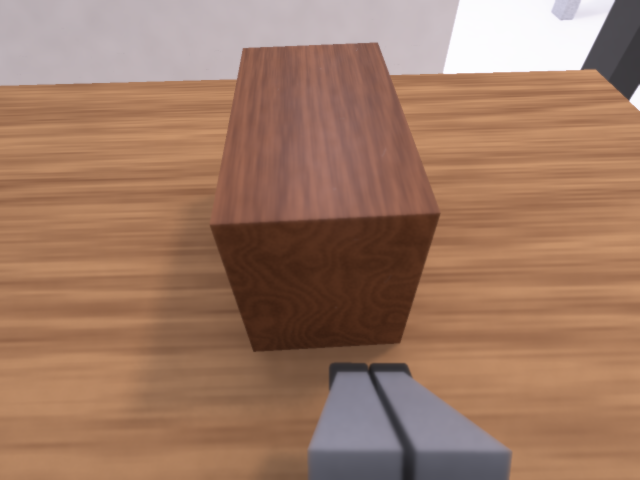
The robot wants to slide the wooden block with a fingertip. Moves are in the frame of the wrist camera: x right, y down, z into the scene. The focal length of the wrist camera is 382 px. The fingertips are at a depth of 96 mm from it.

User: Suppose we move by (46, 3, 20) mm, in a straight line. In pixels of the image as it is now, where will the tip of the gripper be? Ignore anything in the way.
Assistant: (511, 364)

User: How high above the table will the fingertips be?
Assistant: 15 mm

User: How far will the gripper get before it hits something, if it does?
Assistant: All the way

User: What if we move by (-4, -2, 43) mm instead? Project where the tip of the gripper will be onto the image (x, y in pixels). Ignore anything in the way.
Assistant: (343, 329)

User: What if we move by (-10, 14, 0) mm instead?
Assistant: (327, 432)

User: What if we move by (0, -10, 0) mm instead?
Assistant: (366, 336)

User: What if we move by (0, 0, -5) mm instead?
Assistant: (370, 384)
